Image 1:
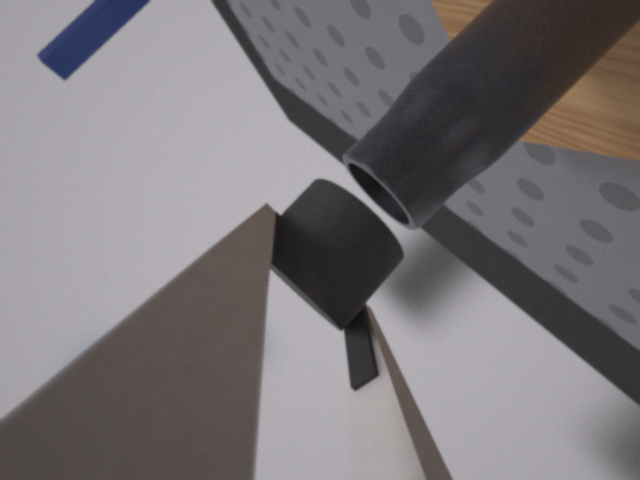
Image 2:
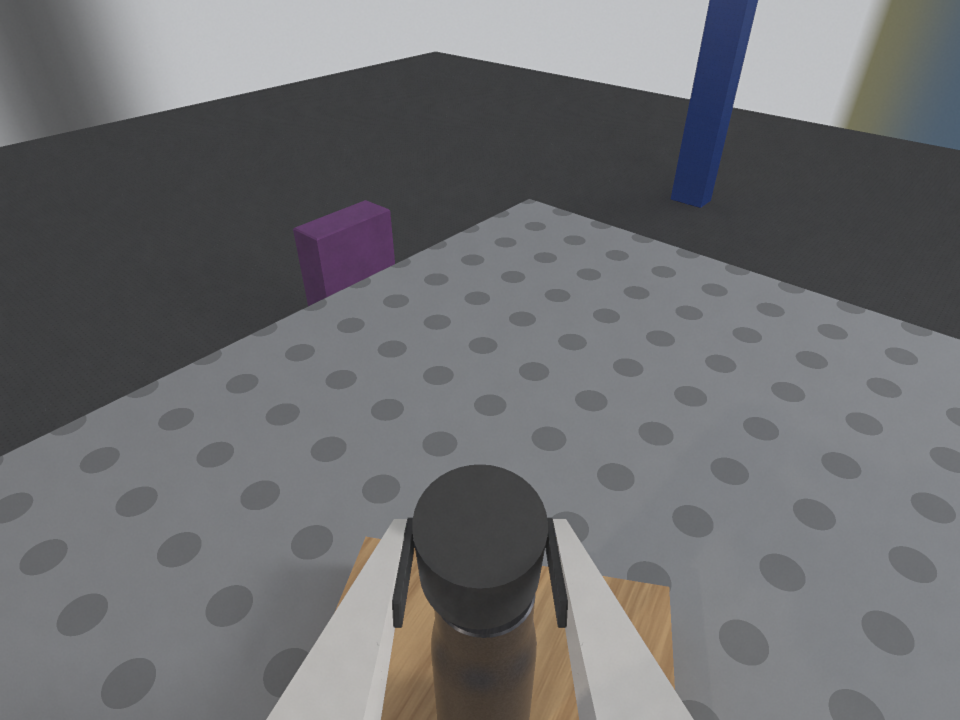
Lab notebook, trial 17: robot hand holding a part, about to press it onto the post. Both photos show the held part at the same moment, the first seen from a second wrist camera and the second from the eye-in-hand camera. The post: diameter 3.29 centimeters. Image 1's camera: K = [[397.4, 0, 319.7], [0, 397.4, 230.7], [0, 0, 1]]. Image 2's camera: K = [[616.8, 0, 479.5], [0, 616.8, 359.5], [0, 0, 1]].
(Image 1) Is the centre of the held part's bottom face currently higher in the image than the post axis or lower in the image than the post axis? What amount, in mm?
1 mm lower

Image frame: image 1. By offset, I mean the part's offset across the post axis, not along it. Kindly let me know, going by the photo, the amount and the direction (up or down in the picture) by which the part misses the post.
Down, 1 mm

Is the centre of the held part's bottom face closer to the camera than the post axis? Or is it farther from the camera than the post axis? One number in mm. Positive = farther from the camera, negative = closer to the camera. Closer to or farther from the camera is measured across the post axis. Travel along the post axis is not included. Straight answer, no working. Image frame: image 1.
0

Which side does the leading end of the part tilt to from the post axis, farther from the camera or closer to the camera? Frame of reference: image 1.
farther

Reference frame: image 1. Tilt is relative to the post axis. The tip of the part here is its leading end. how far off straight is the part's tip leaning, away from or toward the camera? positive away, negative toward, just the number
+9°

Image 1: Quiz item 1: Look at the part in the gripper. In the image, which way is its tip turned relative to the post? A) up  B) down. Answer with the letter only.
A
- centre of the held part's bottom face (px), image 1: (357, 220)
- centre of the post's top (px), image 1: (378, 194)
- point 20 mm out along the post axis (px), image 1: (332, 238)
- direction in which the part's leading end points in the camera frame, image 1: [0.67, -0.72, 0.19]
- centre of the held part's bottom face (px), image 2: (479, 567)
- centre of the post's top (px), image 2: (484, 587)
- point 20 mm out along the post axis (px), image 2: (484, 548)
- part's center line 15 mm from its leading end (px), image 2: (479, 545)
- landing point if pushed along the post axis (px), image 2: (479, 587)
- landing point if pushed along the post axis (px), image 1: (380, 197)

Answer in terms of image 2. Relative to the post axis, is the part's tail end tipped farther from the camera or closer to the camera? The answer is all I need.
closer
